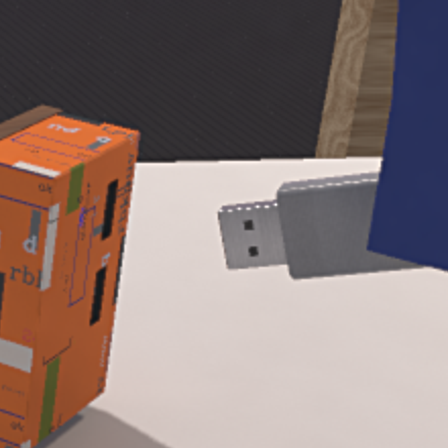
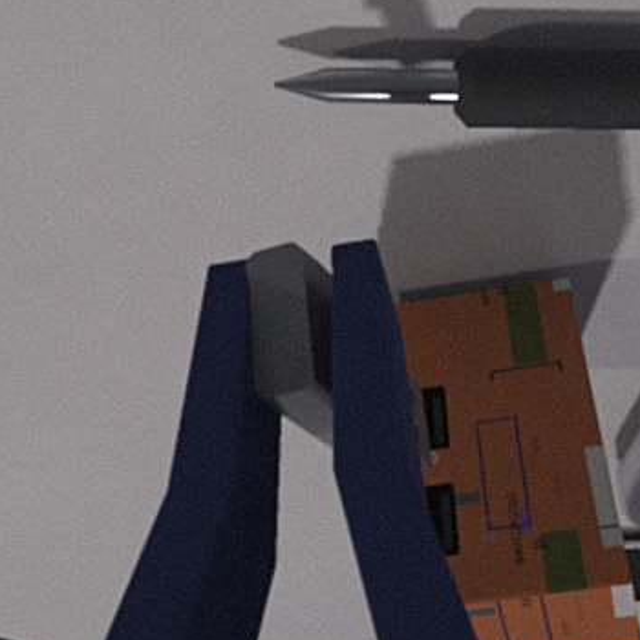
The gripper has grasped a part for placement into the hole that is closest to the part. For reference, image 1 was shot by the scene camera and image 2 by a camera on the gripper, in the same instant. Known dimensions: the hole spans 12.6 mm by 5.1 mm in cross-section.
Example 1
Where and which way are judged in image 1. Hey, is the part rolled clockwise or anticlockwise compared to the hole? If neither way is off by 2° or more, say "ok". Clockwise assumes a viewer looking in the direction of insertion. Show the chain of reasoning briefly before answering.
Across its tip, its midline runs from [219, 208] to [229, 267]
Matched to the hole, that would run from [219, 208] to [229, 267]
So it's rolled about 0°
Answer: ok

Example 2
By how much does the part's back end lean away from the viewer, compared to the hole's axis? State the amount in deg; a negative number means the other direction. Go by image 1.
3

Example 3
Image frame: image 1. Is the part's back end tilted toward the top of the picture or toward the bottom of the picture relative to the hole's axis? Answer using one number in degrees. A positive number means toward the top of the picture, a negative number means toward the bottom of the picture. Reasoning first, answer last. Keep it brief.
Tip at [224, 238]
20 mm back along its center line: [327, 227]
If it were straight, that would be at [322, 265]
The difference has a component of 38.4 px toward the top of the picture
At about 5.29 px/mm, that's 38.4 / 5.29 = 7.3 mm
Its back end leans asin(7.3 / 20) = 21° that way, so its tip points toward the bottom of the picture
Answer: 21
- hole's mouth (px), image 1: [109, 210]
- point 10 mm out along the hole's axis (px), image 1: [154, 222]
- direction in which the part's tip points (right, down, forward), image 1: [-0.90, 0.11, 0.43]
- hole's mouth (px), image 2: [440, 519]
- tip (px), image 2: [412, 428]
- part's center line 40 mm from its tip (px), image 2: [302, 337]
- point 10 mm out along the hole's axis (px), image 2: [429, 482]
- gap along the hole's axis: 24.8 mm
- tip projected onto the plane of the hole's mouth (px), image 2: [440, 524]
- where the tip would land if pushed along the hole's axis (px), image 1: [110, 205]

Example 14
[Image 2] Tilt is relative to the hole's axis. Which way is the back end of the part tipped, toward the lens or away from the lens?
Toward the lens

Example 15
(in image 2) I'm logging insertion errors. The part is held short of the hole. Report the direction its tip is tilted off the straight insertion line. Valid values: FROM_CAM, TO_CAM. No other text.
FROM_CAM
